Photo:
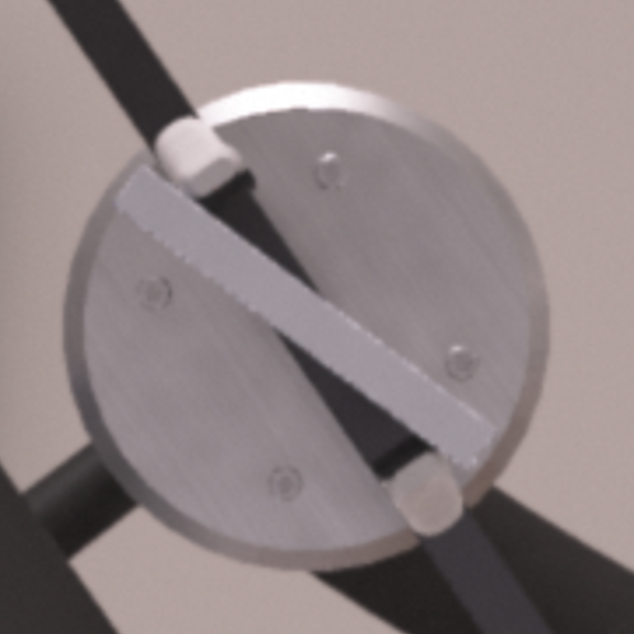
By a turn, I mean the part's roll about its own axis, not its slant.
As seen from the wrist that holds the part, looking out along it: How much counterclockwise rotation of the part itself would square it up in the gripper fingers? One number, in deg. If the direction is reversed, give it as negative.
19
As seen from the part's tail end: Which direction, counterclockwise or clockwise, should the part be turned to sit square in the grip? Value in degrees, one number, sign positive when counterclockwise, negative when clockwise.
19
